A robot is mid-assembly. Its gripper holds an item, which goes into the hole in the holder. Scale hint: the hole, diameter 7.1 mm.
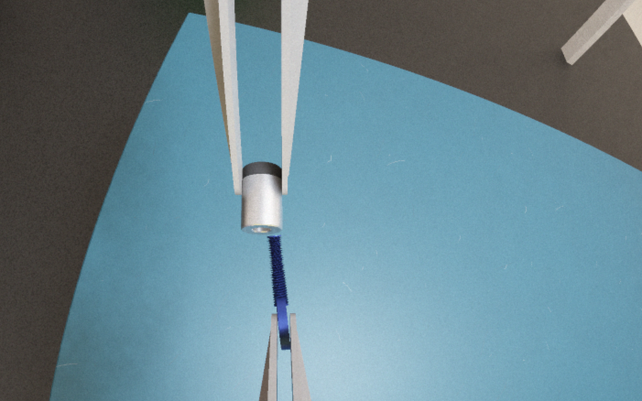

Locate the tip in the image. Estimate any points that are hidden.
[274, 235]

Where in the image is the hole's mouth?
[261, 230]

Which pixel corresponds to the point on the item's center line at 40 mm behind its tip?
[284, 337]

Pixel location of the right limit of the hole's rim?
[270, 230]

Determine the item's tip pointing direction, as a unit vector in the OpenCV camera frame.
[-0.10, -0.97, 0.23]

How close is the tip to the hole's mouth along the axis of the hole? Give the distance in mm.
2.1 mm

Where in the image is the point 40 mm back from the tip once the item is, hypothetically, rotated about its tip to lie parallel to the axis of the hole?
[275, 340]

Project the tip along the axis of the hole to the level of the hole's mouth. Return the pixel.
[274, 230]

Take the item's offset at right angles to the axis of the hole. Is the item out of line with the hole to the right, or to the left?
right

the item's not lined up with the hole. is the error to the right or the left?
to the right

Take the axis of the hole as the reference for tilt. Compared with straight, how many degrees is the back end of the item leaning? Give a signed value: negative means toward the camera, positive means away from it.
+11°

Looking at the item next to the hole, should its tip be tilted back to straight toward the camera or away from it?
Its tip should be tilted back away from the camera.

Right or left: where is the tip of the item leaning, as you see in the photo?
left

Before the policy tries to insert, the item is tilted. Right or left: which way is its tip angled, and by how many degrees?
Left, 6 degrees
